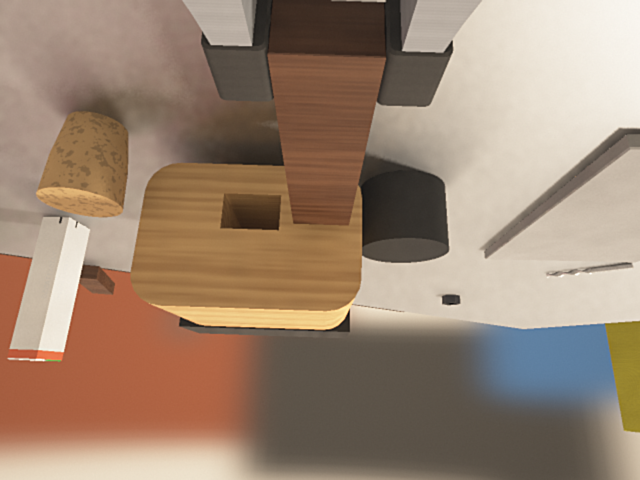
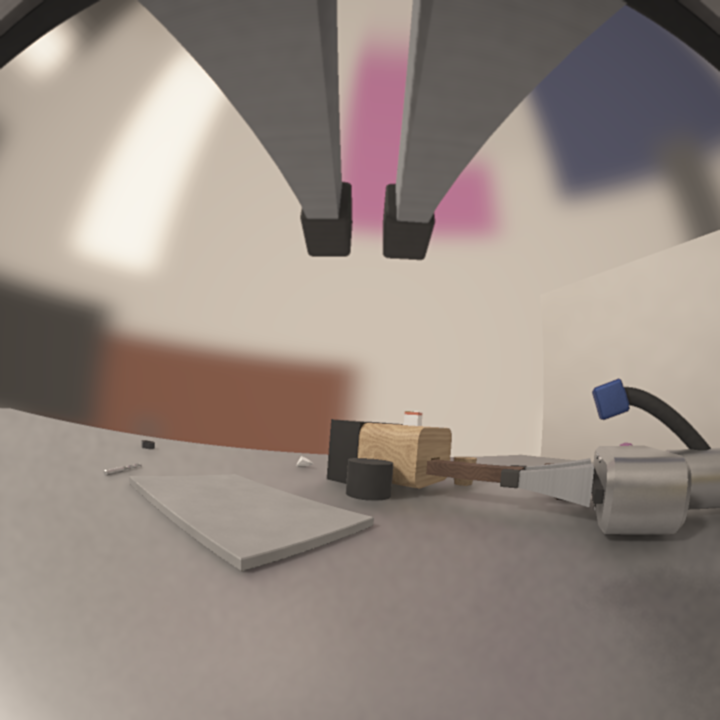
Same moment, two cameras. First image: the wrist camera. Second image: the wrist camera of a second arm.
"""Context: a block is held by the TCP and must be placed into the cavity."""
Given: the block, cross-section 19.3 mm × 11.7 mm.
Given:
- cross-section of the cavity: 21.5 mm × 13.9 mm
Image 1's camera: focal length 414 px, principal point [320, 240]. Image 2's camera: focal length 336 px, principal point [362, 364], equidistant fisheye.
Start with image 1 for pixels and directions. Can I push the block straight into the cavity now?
Not yet. Shift the block 25.0 mm left and 7.1 mm away from the camera. Then slide it straight in.

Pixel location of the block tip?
[321, 209]

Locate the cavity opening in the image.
[251, 211]

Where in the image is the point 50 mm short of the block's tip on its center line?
[324, 128]

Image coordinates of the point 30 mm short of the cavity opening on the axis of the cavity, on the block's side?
[236, 174]

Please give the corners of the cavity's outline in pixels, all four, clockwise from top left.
[224, 193], [281, 195], [279, 230], [220, 228]

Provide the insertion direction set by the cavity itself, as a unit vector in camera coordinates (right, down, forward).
[-0.01, 0.31, 0.95]

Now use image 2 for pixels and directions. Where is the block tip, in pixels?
[431, 466]

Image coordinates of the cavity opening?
[435, 464]

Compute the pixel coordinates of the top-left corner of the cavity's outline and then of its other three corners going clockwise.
[430, 458], [439, 456], [438, 470], [429, 472]

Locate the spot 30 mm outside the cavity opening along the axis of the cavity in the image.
[464, 467]

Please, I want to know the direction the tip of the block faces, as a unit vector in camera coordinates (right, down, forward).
[-0.80, 0.03, 0.59]

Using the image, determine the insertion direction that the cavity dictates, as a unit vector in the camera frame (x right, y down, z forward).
[-0.80, 0.03, 0.59]

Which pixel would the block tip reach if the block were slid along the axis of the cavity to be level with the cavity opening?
[423, 465]

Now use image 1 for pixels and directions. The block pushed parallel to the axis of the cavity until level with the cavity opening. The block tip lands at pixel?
[321, 216]
